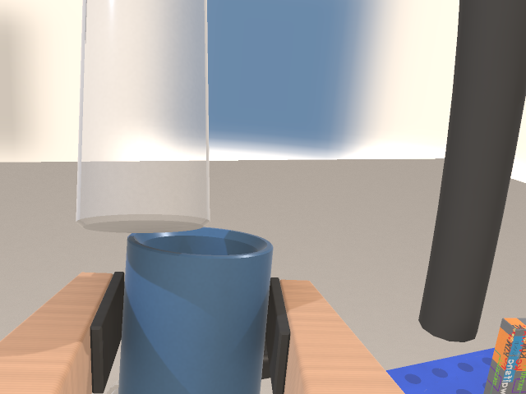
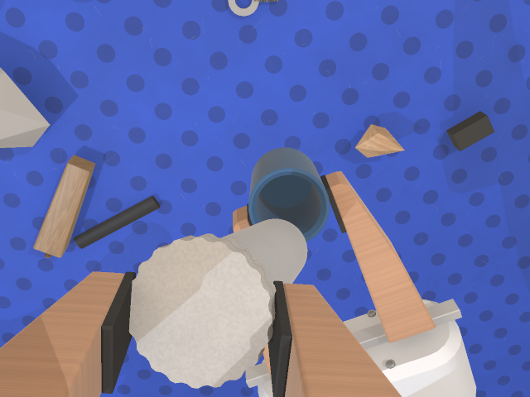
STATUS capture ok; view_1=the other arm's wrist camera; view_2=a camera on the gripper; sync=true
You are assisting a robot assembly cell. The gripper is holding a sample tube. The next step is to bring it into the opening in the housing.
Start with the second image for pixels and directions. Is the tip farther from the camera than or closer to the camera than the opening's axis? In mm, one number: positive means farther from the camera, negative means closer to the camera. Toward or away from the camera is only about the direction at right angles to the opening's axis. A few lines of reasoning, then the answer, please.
The second image: tip at [275, 250], opening at [289, 207]
The first image: tip at [144, 227], opening at [201, 239]
Let g be the gap along the axis, d the offset away from the second image's camera, and s the offset to the right in the second image
s ≈ -7.7 mm
In the second image it looks 17.3 mm out along the axis: 0.28 g + 0.96 d + 0.06 s = 17.3
In the first image it looks 1.8 mm out along the axis: 0.98 g - 0.19 d - 0.06 s = 1.8
Solving: g = 4.7 mm, d = 17.1 mm
So: 17.1
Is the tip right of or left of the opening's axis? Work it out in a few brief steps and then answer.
Tip at [275, 250], opening at [289, 207]
Gap along the axis ≈ 4.7 mm
Pushed straight in, it lands at [275, 246]
Its miss has a component of 17.5 px left
Scale that way ≈ 2.27 px/mm
Offset = 17.5 / 2.27 = 7.7 mm
So: left
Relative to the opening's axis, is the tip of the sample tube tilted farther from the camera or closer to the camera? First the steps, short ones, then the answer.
Tip at [275, 250]
50 mm back along its center line: [251, 269]
If it were straight, that would be at [279, 303]
The difference has a component of 33.1 px closer to the camera
At about 2.7 px/mm, that's 33.1 / 2.7 = 12.3 mm
Its tail end leans asin(12.3 / 50) = 14° that way, so its tip points farther from the camera
So: farther
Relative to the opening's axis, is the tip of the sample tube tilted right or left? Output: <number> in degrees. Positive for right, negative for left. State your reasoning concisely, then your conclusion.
Tip at [275, 250]
50 mm back along its center line: [251, 269]
If it were straight, that would be at [279, 303]
The difference has a component of 23.7 px left
At about 2.93 px/mm, that's 23.7 / 2.93 = 8.1 mm
Its tail end leans asin(8.1 / 50) = 9° that way, so its tip points right
So: 9
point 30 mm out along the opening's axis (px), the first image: [210, 116]
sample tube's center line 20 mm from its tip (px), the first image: [145, 137]
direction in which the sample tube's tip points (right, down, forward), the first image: [0.03, 0.99, -0.16]
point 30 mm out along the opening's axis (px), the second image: [292, 230]
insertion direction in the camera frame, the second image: [0.00, -0.26, 0.96]
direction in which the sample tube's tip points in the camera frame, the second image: [0.19, -0.03, 0.98]
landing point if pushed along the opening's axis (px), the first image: [143, 248]
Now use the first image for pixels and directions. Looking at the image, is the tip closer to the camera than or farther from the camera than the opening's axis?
closer
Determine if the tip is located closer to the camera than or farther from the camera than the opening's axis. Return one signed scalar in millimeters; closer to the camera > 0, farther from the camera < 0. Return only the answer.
13.6
